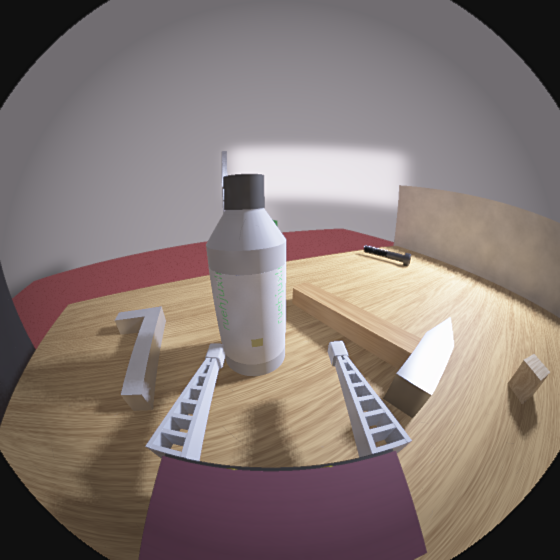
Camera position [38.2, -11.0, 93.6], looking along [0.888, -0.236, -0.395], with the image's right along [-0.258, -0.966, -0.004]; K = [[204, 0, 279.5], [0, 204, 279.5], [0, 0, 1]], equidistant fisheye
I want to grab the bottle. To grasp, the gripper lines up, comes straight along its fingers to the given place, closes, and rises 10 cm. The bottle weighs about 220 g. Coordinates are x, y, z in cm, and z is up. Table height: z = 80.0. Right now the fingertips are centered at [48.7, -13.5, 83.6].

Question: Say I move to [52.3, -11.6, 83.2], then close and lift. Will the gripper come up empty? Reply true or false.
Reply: false

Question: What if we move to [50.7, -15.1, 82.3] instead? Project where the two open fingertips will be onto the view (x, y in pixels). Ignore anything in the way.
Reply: [244, 343] and [332, 340]

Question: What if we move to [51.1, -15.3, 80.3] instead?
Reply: [248, 355] and [329, 353]
